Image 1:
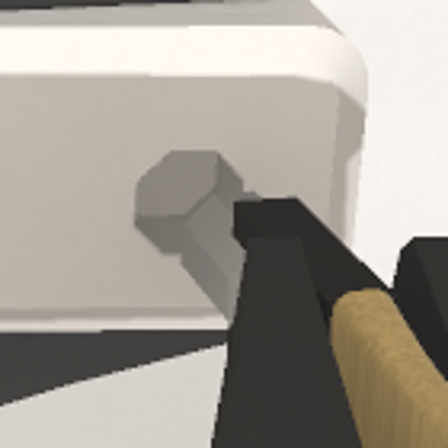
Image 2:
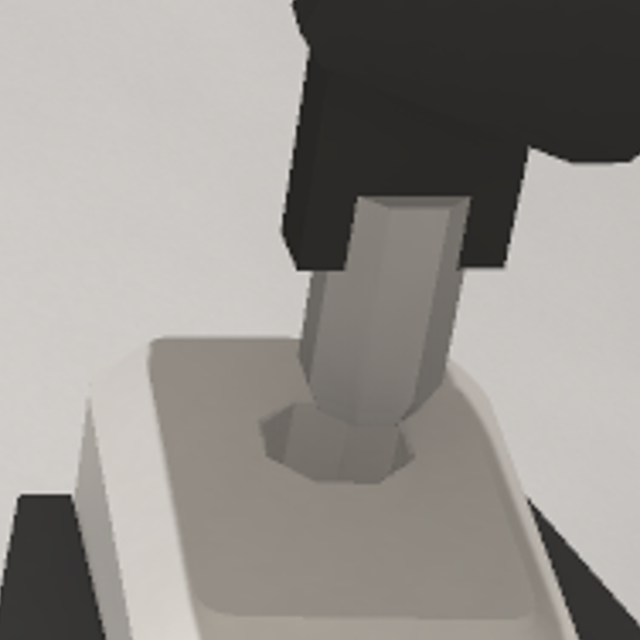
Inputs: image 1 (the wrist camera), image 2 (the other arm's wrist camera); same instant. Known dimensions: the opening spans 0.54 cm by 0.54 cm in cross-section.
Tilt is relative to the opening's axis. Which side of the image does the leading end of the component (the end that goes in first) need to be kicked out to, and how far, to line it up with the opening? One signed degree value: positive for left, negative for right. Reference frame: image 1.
-4°
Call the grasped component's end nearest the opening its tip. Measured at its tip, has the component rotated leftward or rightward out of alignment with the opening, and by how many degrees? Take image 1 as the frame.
Leftward, 4°
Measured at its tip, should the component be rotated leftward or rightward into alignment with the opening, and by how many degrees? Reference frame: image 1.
Rightward, 4°
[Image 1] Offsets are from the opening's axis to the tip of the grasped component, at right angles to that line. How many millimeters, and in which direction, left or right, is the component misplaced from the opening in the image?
1.7 mm, right
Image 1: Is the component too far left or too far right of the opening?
right
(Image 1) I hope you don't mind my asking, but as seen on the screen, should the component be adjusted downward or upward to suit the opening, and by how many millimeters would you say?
Upward, 1.3 mm
